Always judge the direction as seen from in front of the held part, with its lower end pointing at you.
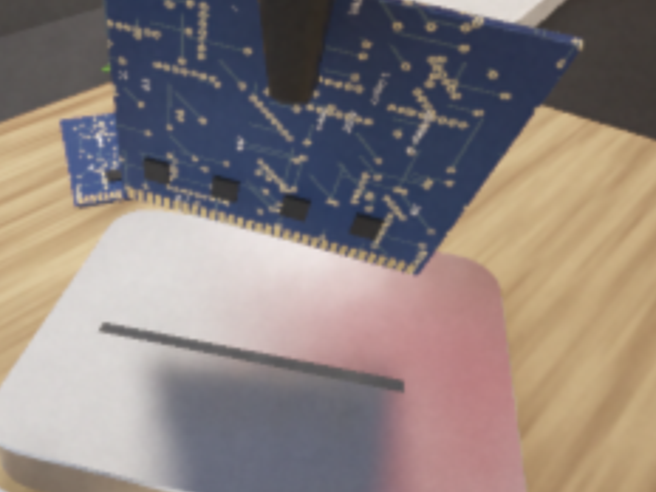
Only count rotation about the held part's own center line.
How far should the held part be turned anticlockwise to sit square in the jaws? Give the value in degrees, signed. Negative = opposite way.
1.7

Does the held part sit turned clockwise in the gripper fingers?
yes

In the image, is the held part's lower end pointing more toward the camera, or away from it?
away
